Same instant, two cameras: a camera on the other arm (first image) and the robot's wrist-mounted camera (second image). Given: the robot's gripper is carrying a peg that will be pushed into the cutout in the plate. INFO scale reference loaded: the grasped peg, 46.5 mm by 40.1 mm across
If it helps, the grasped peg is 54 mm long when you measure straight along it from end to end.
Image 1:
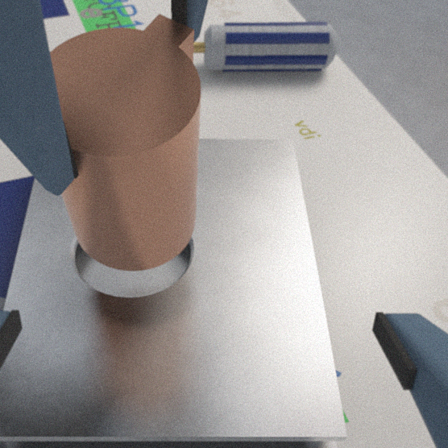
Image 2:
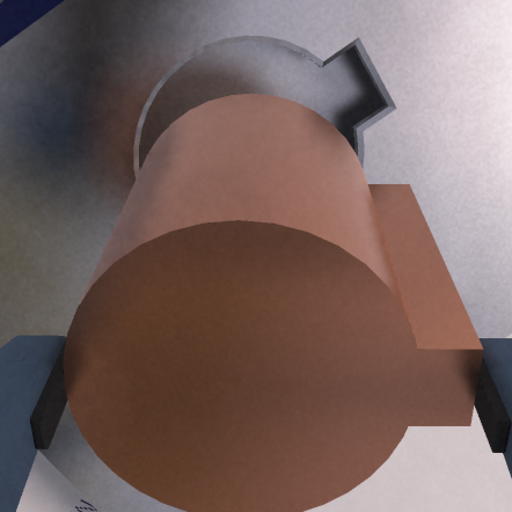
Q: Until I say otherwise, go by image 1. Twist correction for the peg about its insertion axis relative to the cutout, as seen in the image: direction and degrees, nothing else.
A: counterclockwise 32°
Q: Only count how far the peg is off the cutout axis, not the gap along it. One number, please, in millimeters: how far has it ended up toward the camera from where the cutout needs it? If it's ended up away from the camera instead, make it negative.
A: +5 mm
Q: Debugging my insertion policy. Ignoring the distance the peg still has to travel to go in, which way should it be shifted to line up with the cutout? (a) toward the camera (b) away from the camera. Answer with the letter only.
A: b
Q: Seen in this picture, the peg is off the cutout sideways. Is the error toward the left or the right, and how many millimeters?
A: Toward the right, 2 mm
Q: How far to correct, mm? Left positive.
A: 2 mm
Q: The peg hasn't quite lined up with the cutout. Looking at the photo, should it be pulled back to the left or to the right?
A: It should be pulled back to the left.
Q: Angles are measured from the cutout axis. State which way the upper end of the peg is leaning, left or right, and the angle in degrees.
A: Left, 2 degrees
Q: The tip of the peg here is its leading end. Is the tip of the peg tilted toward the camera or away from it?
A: away
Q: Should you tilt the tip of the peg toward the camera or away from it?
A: toward
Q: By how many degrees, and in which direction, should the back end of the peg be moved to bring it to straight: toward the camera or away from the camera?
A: 11°, away from the camera
